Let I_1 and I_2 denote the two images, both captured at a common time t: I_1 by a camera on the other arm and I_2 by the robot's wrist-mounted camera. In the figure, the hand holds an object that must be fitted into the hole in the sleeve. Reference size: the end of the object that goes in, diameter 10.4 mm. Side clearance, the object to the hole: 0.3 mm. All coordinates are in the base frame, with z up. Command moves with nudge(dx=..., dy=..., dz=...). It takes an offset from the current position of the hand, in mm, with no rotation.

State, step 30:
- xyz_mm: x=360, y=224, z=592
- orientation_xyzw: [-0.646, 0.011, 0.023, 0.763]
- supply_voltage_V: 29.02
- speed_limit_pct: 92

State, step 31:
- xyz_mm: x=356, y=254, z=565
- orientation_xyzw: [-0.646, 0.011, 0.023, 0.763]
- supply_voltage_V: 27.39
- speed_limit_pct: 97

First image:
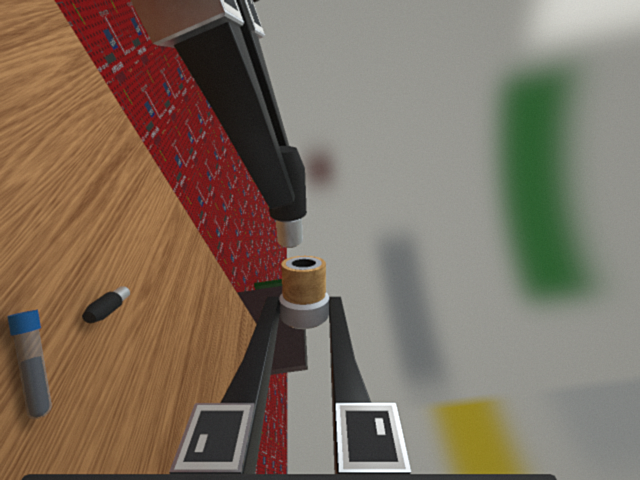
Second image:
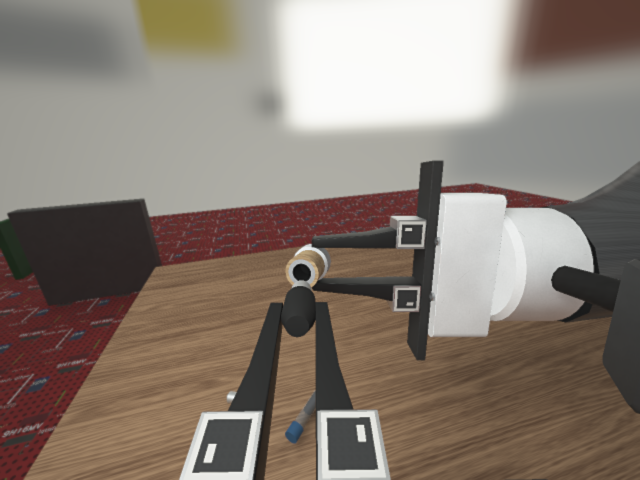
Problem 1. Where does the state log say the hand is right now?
x=356, y=254, z=565
